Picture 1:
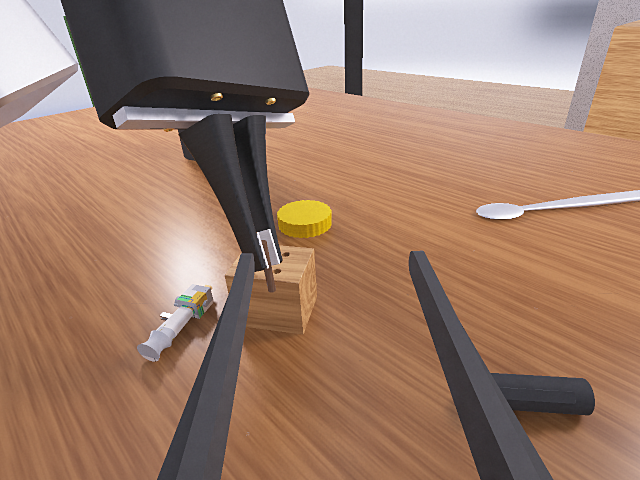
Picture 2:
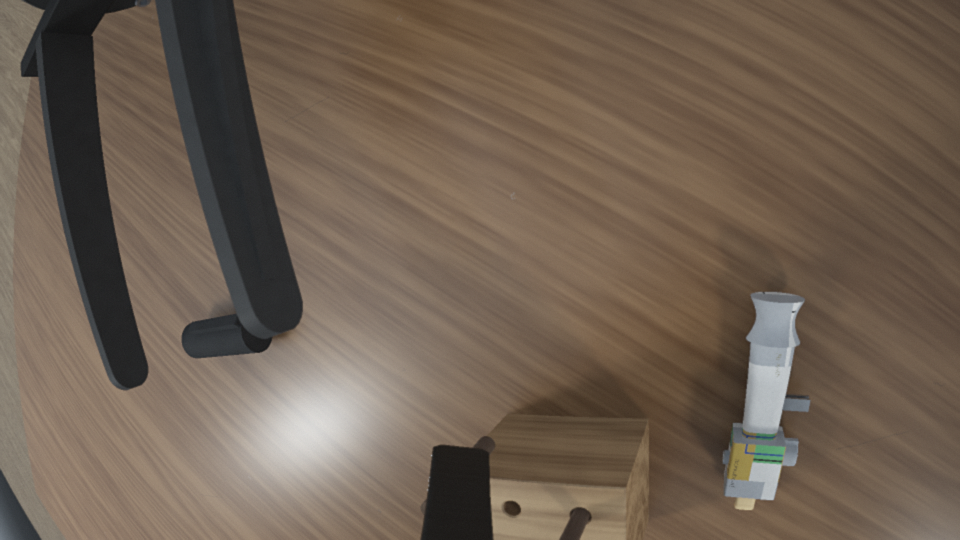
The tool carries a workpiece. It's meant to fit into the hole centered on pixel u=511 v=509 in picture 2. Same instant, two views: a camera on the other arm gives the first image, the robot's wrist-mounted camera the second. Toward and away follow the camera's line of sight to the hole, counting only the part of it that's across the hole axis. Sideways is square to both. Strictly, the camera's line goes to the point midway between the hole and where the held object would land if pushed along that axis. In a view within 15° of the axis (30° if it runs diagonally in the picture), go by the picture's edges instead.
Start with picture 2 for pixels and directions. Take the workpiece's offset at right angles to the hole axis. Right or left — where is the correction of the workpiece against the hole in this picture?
Right
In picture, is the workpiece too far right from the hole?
No
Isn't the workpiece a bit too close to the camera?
Yes
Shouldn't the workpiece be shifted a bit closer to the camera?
No
